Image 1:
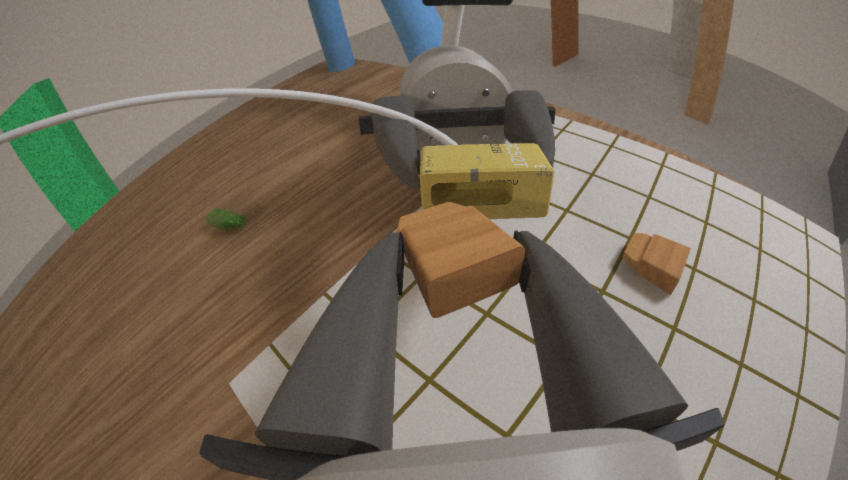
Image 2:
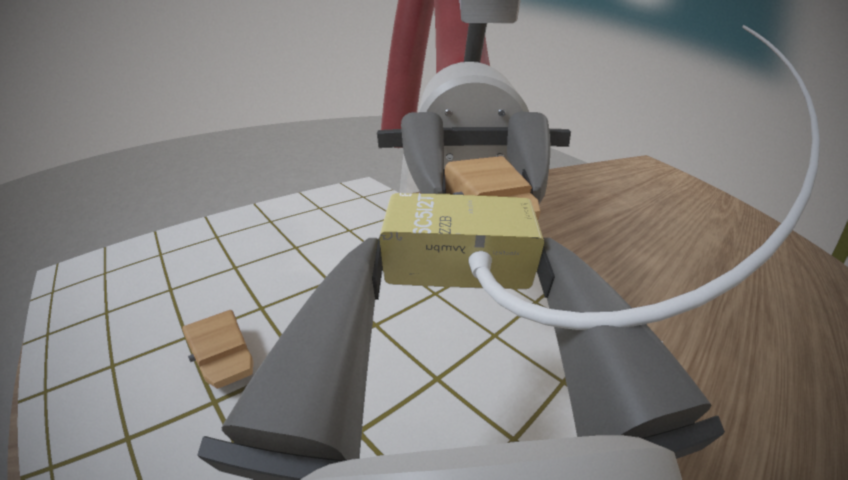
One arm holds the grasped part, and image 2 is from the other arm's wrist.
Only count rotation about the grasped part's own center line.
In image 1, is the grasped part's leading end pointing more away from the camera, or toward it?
Away
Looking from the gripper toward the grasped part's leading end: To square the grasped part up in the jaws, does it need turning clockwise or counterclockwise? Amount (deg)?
Clockwise, 5 degrees
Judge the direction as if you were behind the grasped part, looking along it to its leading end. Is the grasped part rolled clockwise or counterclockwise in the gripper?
Counterclockwise
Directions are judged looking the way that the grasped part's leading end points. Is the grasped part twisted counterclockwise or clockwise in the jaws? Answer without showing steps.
Counterclockwise
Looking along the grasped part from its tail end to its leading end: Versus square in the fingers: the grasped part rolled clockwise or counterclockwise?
Counterclockwise
